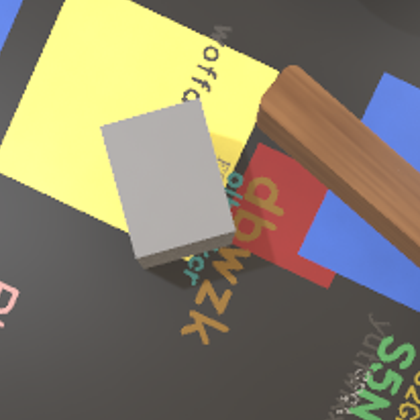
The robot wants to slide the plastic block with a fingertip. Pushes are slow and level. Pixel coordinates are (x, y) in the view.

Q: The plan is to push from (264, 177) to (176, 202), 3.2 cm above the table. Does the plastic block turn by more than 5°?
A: Yes
